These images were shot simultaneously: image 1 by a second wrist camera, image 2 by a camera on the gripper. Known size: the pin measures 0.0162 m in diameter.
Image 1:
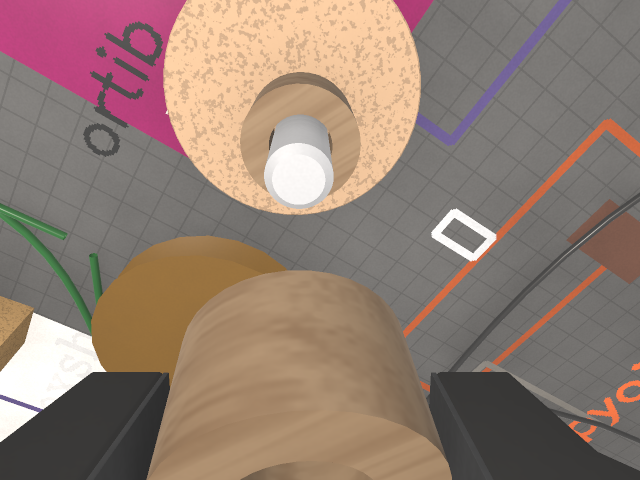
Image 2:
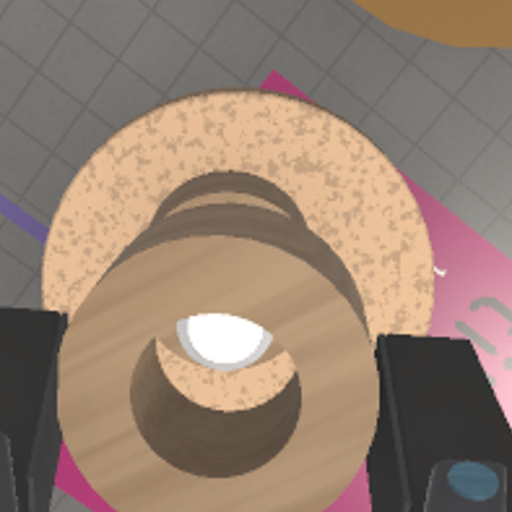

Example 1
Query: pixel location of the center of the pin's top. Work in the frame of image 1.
(298,180)
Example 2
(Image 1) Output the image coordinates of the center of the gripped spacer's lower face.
(295,358)
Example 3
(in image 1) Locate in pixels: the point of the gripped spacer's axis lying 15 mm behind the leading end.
(299,449)
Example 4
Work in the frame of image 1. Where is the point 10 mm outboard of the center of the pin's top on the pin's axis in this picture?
(297,197)
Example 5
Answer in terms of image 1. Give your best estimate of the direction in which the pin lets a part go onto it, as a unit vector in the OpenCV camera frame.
[-0.02, -0.48, 0.87]
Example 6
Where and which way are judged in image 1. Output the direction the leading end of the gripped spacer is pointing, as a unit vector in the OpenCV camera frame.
[-0.08, -0.53, 0.84]
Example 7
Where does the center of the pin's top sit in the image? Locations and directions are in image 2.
(225,328)
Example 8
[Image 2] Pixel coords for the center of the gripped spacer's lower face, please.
(228,341)
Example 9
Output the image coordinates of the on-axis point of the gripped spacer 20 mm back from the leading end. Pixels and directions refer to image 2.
(216,392)
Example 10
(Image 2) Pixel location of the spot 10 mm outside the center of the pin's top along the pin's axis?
(224,348)
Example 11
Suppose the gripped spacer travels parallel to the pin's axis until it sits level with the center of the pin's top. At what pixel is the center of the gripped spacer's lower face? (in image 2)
(231,253)
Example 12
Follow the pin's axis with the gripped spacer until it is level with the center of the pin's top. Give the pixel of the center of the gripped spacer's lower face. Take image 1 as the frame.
(300,228)
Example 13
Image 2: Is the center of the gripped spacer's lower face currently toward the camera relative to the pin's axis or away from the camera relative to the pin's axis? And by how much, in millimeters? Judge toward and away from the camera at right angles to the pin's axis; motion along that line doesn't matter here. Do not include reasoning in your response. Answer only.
toward, 12.4 mm
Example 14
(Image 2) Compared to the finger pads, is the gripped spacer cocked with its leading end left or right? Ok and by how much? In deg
right, 5°
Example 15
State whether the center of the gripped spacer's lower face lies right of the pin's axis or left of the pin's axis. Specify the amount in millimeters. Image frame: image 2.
right, 0.5 mm
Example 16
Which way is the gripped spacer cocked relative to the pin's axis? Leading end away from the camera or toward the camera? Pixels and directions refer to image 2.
away
